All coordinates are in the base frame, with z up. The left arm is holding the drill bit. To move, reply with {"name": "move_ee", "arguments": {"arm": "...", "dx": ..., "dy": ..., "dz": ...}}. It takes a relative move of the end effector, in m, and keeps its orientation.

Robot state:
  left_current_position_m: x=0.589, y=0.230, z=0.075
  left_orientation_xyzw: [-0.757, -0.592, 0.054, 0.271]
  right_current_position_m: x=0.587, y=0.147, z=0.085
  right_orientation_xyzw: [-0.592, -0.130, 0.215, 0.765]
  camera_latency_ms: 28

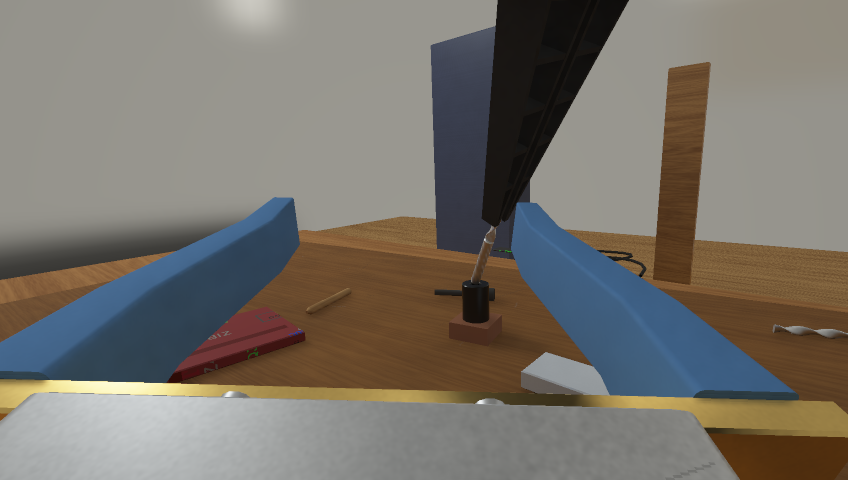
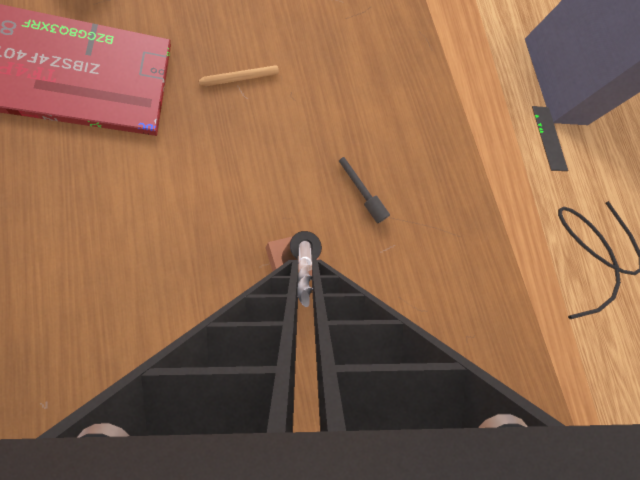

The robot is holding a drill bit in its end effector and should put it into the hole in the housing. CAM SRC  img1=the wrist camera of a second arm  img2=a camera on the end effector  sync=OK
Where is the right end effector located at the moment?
x=0.587, y=0.147, z=0.085
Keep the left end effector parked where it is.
{"name": "move_ee", "arguments": {"arm": "left", "dx": 0.000, "dy": 0.000, "dz": 0.000}}
